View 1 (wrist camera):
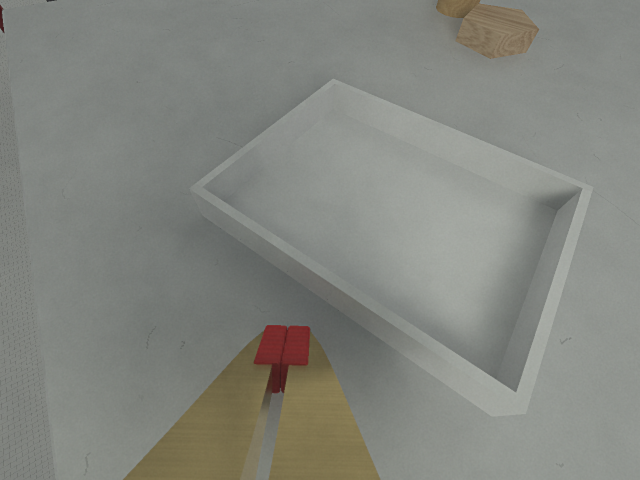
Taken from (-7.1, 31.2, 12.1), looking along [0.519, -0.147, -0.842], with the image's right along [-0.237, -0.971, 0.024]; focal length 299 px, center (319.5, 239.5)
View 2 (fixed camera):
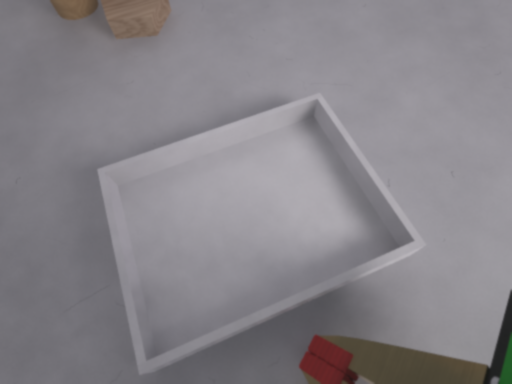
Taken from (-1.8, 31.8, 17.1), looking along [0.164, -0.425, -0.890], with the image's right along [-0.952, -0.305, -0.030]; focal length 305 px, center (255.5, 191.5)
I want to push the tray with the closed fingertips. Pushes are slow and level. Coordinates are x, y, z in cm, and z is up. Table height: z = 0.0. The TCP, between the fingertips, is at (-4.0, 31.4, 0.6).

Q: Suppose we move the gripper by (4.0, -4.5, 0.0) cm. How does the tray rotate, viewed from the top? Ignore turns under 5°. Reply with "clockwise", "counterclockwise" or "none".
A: none
